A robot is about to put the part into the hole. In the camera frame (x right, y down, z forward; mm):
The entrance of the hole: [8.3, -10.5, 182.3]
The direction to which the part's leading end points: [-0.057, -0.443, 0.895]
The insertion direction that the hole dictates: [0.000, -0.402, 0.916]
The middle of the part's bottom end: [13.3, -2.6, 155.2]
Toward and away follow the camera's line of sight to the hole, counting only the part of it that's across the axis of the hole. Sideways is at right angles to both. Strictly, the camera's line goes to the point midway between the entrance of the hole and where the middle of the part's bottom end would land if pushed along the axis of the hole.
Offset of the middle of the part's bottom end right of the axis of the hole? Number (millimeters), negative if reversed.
5.5

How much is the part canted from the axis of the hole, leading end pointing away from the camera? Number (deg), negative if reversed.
-3

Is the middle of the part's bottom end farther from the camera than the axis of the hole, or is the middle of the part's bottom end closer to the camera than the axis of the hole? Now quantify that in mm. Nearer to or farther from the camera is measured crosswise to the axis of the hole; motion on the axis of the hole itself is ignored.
2.7 mm closer

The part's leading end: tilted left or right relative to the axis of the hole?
left
